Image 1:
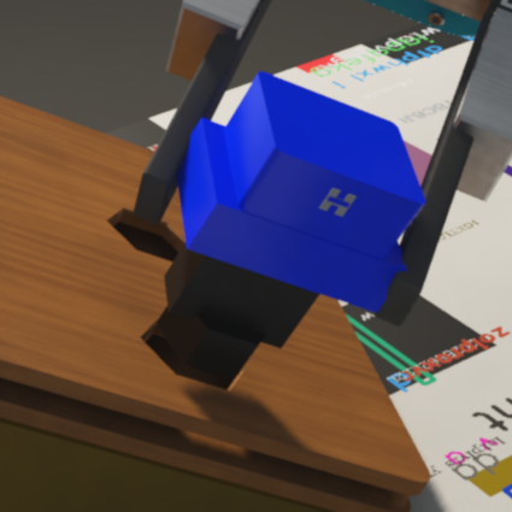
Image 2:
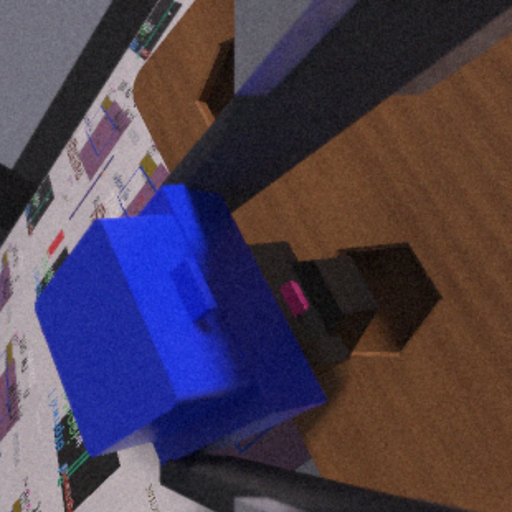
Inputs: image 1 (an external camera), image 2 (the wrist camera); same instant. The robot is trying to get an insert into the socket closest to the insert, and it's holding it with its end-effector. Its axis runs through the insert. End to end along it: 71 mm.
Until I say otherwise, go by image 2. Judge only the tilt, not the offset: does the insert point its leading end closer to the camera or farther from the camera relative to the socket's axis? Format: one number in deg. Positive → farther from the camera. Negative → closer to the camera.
-10
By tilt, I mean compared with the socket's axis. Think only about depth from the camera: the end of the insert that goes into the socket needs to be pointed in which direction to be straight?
Away from the camera
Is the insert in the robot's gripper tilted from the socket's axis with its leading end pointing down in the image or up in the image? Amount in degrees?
6° up
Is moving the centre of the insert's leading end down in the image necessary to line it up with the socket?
No
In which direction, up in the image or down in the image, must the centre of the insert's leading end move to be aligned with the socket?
Up
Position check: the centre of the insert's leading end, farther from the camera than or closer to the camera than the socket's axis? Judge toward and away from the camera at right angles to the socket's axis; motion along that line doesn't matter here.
Farther
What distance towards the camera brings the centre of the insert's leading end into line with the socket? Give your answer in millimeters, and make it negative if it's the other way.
+6.4
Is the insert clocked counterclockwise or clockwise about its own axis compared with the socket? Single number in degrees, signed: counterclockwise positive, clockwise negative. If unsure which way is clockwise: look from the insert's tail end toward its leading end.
0
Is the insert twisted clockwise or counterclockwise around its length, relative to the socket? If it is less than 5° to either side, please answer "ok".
ok
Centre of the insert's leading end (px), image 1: (203, 340)
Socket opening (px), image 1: (193, 353)
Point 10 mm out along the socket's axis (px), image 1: (209, 323)
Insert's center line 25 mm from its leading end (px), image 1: (248, 273)
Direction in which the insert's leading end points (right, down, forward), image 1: [-0.44, 0.73, 0.53]
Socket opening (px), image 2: (367, 301)
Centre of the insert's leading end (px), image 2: (325, 307)
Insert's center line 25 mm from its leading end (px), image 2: (253, 319)
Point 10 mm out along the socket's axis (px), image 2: (348, 301)
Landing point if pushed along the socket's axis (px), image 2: (340, 307)
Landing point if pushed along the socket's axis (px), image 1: (190, 364)
